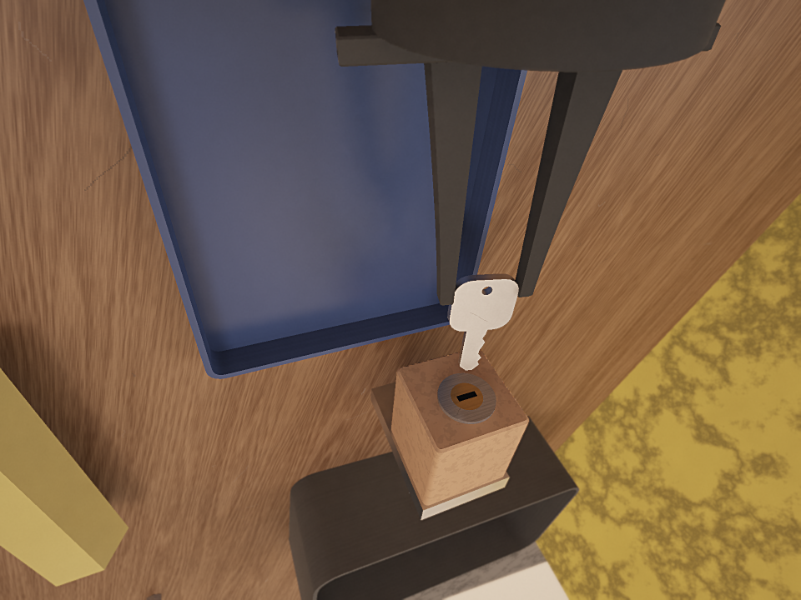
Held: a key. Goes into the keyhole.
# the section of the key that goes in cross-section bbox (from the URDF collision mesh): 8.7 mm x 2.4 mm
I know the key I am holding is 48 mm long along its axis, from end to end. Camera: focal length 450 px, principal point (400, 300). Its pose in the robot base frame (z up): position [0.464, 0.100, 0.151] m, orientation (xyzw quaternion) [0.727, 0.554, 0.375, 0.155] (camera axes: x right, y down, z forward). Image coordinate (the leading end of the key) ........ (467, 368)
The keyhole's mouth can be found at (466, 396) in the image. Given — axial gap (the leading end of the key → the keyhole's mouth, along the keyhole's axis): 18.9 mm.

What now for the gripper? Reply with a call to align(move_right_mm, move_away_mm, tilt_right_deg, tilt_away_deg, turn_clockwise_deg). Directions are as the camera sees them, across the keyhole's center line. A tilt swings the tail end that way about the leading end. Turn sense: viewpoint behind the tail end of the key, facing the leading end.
align(2.8, 0.3, 2, -2, -13)
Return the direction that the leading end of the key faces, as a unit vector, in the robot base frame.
[0.98, -0.19, 0.04]
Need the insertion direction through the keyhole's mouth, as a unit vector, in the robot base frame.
[0.98, -0.19, 0.00]
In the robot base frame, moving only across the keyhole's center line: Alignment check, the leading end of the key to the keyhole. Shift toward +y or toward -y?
+y
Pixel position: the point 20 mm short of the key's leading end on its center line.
(475, 333)
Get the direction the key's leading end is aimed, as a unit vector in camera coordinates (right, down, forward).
[-0.05, 0.77, 0.64]
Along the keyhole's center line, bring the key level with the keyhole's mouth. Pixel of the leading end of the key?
(460, 394)
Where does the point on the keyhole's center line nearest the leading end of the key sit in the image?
(474, 369)
